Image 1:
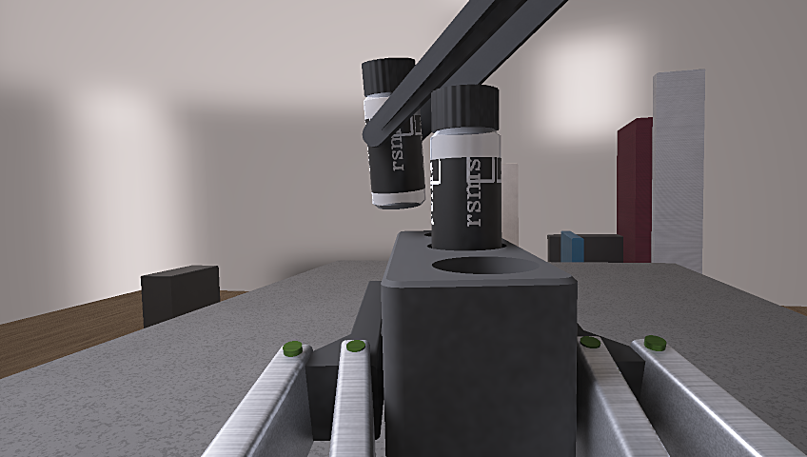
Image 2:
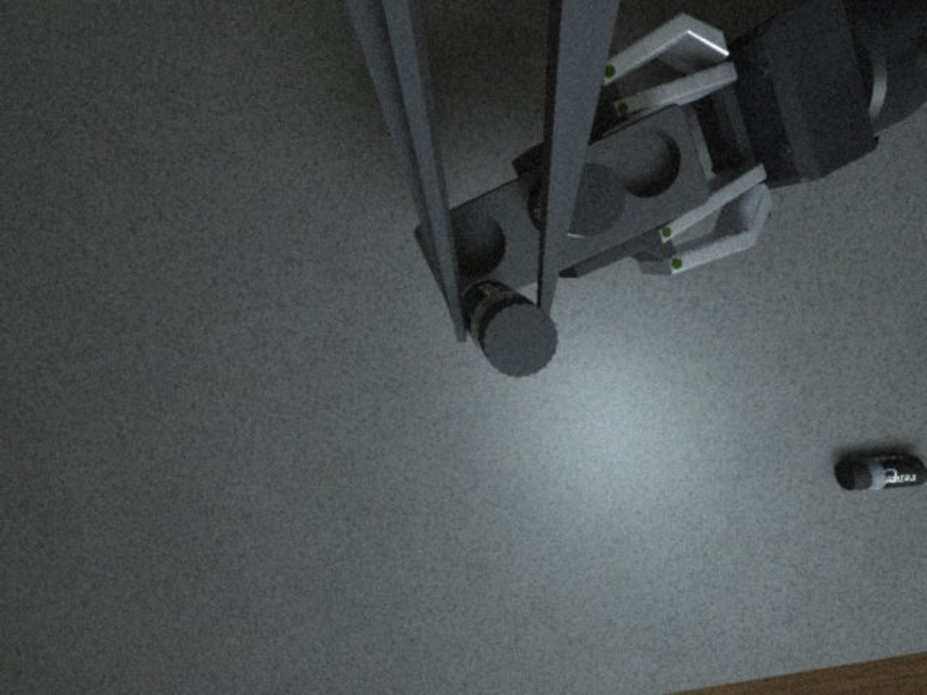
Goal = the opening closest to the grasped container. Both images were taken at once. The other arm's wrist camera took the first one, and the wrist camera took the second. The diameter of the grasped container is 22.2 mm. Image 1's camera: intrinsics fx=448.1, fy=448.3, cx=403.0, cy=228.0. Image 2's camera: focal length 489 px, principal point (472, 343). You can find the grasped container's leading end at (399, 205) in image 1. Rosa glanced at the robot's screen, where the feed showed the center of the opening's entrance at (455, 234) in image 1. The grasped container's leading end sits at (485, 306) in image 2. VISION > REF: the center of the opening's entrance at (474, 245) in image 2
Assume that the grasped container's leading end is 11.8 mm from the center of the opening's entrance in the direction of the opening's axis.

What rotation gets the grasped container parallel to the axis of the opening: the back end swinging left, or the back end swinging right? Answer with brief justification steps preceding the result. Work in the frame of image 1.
Leading end at (399, 205)
50 mm back along its center line: (389, 80)
If it were straight, that would be at (396, 82)
The difference has a component of 5.9 px left
At about 2.49 px/mm, that's 5.9 / 2.49 = 2.4 mm
Its back end leans asin(2.4 / 50) = 3° that way, so its leading end points right
Answer: right
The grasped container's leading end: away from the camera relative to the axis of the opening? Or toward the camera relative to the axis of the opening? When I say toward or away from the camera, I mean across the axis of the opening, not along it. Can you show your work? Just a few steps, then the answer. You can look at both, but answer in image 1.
Leading end at (399, 205), opening at (455, 234)
Gap along the axis ≈ 11.8 mm
Pushed straight in, it lands at (400, 234)
Its miss has a component of 1.2 px away from the camera
Scale that way ≈ 0.24 px/mm
Offset = 1.2 / 0.24 = 5.0 mm
Answer: away
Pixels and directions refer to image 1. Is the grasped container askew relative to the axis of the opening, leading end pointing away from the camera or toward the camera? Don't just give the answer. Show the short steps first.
Leading end at (399, 205)
50 mm back along its center line: (389, 80)
If it were straight, that would be at (396, 82)
The difference has a component of 3.7 px toward the camera
At about 0.63 px/mm, that's 3.7 / 0.63 = 5.9 mm
Its back end leans asin(5.9 / 50) = 7° that way, so its leading end points away from the camera
Answer: away
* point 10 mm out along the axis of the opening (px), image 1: (455, 209)
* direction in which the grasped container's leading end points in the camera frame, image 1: [0.08, 0.98, 0.20]
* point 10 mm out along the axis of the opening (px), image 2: (474, 246)
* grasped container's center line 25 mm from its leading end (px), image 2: (498, 319)
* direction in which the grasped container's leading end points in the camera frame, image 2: [-0.15, -0.24, 0.96]
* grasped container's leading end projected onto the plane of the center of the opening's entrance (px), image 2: (484, 301)
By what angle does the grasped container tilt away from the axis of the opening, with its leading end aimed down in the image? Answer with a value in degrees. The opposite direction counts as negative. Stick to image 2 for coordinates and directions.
0
